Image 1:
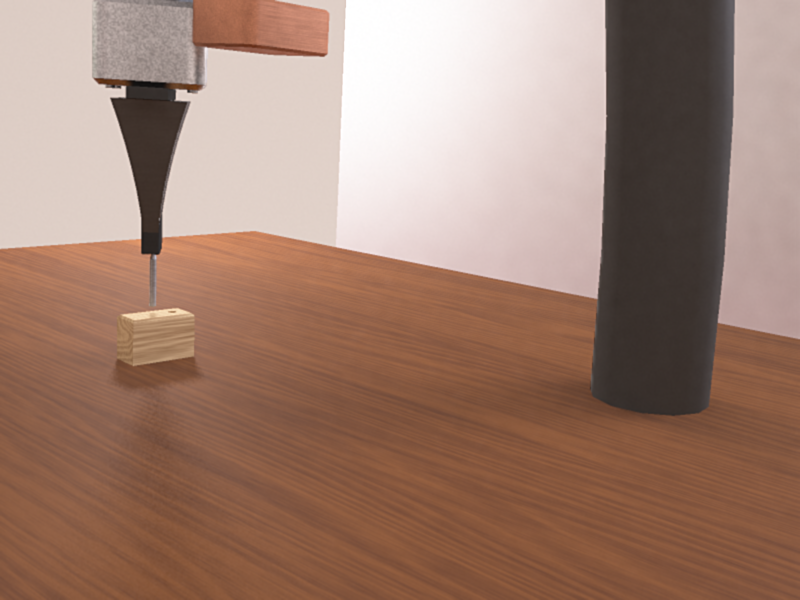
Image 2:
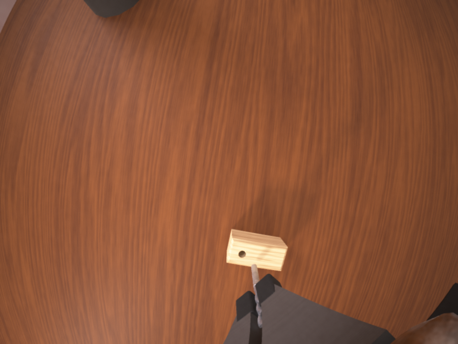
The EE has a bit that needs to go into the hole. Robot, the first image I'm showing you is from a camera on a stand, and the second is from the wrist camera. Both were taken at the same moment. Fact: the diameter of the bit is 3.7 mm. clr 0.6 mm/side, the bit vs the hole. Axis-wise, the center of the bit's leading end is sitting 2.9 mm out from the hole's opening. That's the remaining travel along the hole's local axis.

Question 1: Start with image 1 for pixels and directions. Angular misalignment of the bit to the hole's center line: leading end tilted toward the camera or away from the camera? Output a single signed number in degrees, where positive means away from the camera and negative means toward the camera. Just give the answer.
-3

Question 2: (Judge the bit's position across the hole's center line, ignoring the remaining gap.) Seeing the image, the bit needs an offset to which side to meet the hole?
The right

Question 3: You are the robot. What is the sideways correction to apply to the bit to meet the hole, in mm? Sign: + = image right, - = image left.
+10.4 mm
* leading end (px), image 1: (152, 306)
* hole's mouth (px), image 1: (172, 311)
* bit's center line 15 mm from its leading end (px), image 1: (153, 279)
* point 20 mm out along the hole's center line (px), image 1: (172, 276)
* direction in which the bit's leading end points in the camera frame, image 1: [-0.05, 0.99, 0.14]
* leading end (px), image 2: (254, 266)
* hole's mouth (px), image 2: (242, 254)
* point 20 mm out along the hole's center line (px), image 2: (244, 266)
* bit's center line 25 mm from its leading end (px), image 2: (256, 285)
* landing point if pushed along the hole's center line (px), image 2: (253, 264)
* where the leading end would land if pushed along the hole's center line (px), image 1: (152, 311)
